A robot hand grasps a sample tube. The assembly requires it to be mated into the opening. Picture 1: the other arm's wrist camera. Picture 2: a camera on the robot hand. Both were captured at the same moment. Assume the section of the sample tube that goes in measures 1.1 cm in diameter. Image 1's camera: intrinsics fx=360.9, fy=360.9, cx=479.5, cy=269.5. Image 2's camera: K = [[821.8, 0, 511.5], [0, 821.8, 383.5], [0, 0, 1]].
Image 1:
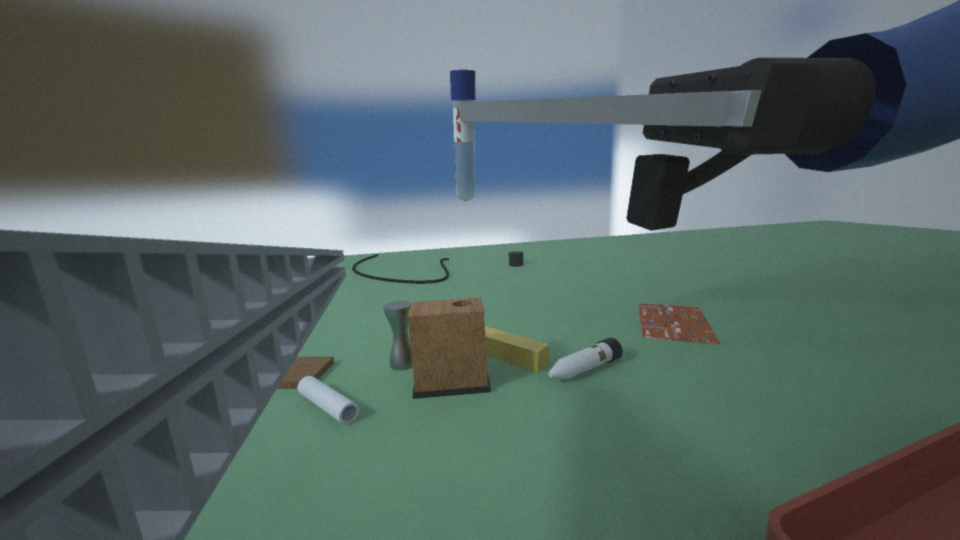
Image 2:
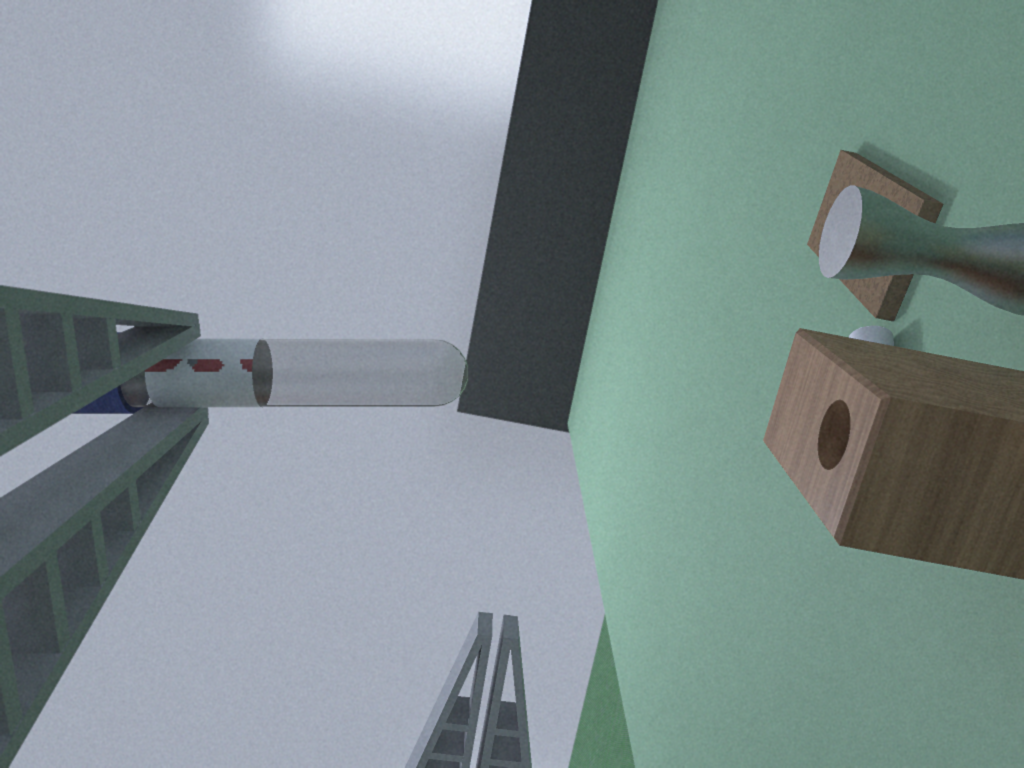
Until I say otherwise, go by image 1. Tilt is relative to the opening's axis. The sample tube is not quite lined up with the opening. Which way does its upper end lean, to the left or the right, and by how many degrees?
To the right, 2°
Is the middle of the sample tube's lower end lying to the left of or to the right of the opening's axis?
right
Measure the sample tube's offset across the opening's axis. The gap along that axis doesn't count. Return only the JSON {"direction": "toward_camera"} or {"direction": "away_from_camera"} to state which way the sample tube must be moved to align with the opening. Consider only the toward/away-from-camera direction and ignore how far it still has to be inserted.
{"direction": "toward_camera"}
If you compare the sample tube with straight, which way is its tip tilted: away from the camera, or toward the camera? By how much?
Away from the camera, 11 degrees
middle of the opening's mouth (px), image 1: (461,303)
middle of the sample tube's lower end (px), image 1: (465,200)
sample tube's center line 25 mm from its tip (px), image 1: (464,156)
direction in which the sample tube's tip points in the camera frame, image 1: [0.01, 0.92, 0.40]
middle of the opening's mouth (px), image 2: (833,434)
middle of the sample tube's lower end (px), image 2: (467,372)
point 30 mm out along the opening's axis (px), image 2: (663,402)
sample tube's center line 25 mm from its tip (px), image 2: (313,372)
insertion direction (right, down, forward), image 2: [0.98, 0.18, 0.03]
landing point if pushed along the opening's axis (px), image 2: (847,444)
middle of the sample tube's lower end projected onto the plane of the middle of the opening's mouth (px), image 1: (471,302)
